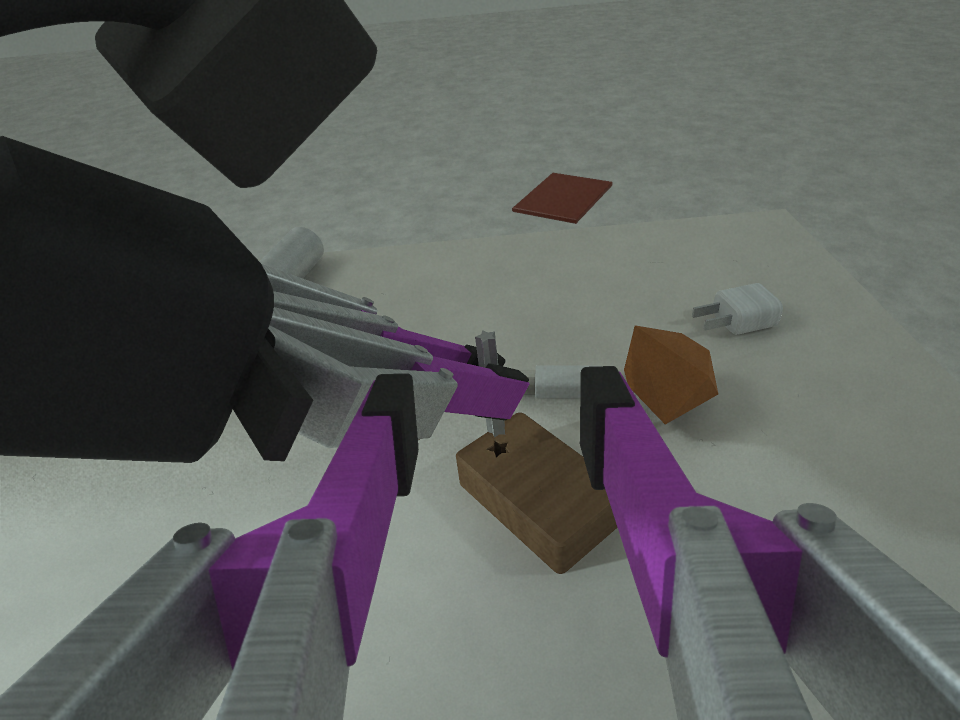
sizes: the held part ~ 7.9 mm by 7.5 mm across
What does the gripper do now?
Twist the held part 4° counterclockwise, as seen from its top. Then push it straight in.
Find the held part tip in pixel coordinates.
(497, 430)
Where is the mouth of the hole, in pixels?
(499, 448)
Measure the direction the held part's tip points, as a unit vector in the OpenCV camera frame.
[0.10, 0.79, 0.60]
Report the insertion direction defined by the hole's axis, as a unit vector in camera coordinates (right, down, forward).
[0.07, 0.78, 0.62]
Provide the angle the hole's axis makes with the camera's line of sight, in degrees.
43
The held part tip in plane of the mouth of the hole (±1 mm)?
no
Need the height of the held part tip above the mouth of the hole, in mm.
10
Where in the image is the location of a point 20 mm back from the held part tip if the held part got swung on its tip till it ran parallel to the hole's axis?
(494, 395)
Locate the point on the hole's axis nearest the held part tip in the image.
(497, 431)
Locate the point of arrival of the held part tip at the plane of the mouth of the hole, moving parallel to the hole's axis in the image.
(498, 447)
